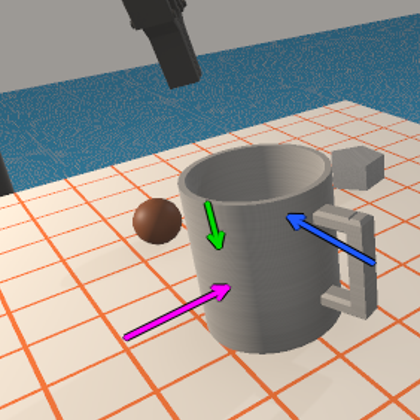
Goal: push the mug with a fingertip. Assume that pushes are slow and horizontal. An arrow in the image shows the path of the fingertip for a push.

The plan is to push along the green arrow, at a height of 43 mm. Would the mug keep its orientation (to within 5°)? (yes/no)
no
